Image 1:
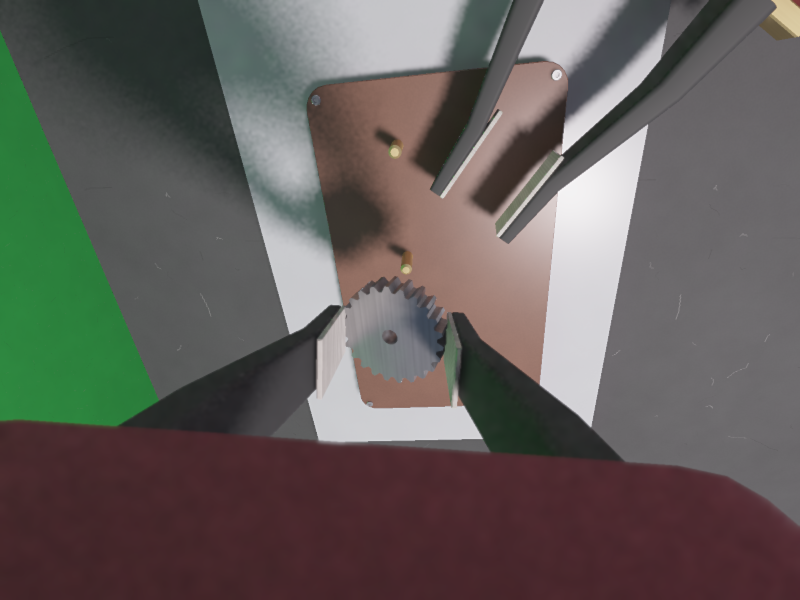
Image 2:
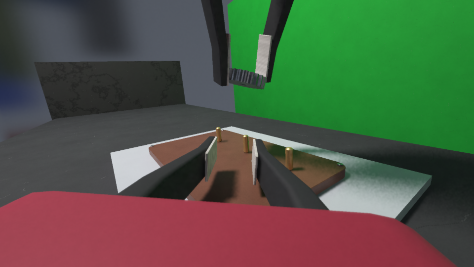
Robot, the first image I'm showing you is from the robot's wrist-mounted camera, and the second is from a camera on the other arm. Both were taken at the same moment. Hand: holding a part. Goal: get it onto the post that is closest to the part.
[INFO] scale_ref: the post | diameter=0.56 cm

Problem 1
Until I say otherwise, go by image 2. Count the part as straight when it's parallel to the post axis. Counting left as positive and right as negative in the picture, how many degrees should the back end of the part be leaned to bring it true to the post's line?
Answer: 16.0°

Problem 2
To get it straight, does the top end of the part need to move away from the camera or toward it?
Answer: Toward

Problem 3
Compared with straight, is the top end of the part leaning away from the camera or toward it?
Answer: Away

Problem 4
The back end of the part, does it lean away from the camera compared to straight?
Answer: Yes
